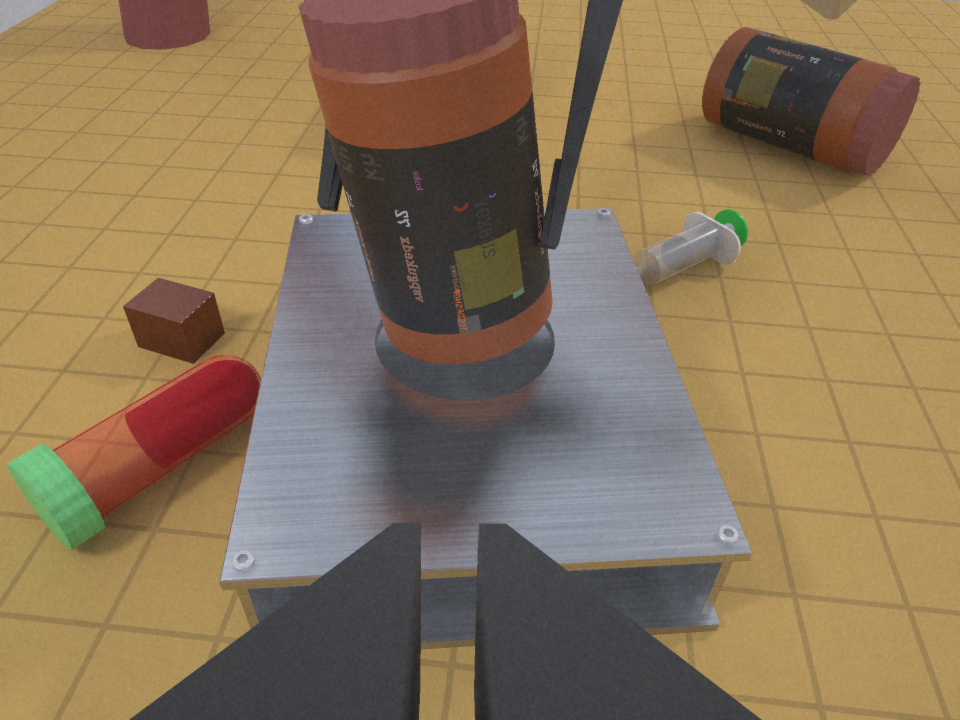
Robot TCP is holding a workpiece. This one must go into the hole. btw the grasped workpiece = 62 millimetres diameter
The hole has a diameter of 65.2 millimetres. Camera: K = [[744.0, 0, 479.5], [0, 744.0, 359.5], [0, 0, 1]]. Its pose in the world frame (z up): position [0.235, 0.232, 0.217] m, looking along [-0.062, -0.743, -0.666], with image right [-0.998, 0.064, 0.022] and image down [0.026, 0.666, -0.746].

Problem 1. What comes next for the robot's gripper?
Swing the workpiece's back end 9 degrees right, pivoting on its leading end. Move the workpiece 7.7 mm towards the camera. Then guide it straight in.

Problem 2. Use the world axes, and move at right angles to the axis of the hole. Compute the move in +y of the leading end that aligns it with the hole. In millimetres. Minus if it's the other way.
7.6

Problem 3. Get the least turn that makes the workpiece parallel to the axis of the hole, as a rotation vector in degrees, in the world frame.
[-1, -9, 0]

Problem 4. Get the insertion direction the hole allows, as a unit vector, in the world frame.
[0.00, 0.00, -1.00]

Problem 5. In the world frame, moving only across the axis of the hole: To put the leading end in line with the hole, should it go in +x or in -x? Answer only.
+x

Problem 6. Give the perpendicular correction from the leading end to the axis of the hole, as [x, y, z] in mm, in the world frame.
[1.5, 7.6, 0.0]

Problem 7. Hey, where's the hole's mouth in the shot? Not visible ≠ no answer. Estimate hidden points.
(465, 337)

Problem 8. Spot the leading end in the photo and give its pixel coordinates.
(468, 311)

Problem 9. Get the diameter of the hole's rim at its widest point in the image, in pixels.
180 px

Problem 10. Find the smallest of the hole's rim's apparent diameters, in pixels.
116 px

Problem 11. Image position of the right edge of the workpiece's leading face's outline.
(547, 302)

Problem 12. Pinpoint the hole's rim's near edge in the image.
(464, 400)

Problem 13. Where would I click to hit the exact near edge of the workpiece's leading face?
(467, 363)

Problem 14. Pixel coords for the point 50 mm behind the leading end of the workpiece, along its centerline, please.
(444, 188)

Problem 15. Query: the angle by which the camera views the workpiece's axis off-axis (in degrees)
53 degrees

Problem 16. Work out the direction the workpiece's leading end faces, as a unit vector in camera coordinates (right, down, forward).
[0.14, 0.75, 0.65]

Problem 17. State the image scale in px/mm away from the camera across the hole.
1.8

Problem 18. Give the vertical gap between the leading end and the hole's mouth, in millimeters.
5.7 mm

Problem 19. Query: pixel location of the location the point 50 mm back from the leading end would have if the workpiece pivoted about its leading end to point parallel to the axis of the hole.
(470, 188)

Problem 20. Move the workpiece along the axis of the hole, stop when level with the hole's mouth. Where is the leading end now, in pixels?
(468, 323)

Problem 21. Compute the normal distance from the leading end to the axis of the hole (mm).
7.8 mm
